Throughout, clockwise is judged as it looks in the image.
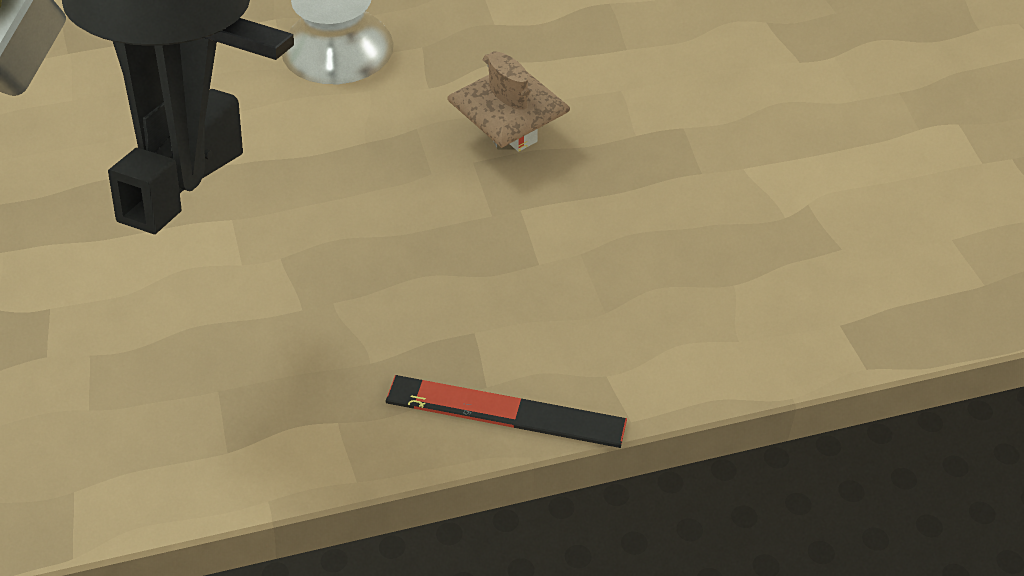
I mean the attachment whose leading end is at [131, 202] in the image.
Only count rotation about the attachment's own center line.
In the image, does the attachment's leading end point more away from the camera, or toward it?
Toward
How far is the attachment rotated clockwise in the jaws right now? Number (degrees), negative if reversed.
-1
